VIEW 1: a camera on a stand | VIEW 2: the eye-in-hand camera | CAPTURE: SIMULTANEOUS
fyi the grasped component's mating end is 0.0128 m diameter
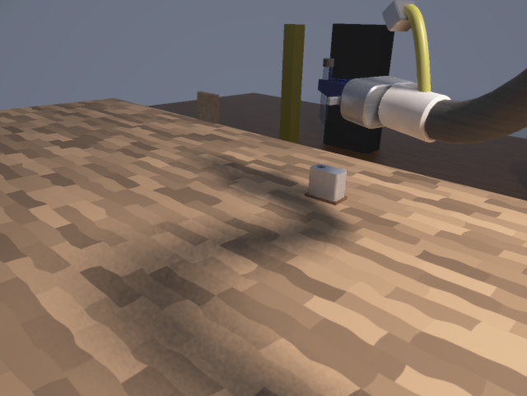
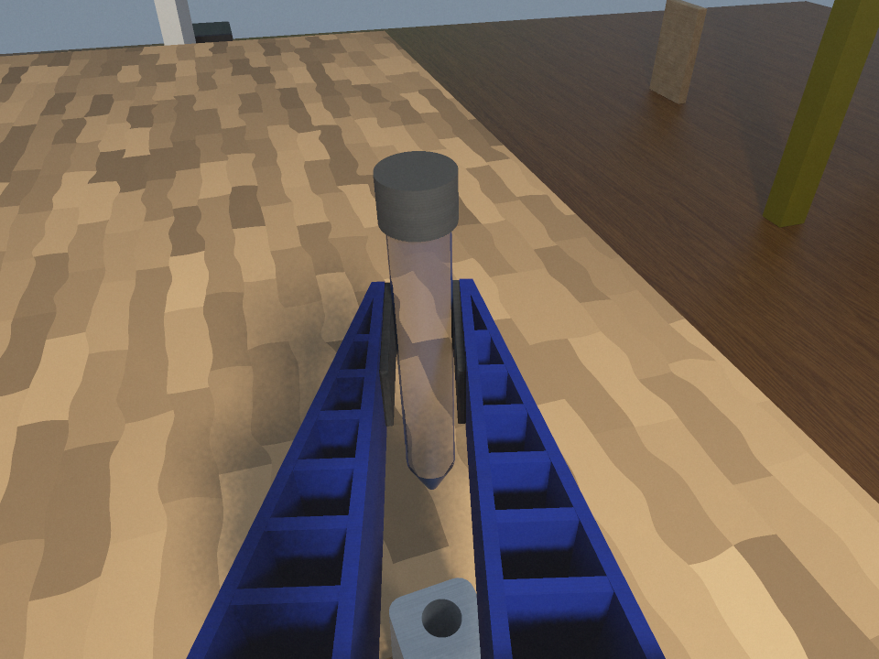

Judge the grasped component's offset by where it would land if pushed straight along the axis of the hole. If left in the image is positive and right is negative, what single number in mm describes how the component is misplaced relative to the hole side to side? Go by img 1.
+3 mm
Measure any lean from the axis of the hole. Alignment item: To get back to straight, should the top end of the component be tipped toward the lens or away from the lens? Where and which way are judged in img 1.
The top end should be tipped 4° away from the lens.
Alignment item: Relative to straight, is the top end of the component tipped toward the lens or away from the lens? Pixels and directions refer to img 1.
The top end is tipped 4° toward the lens.
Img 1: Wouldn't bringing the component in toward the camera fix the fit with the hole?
No
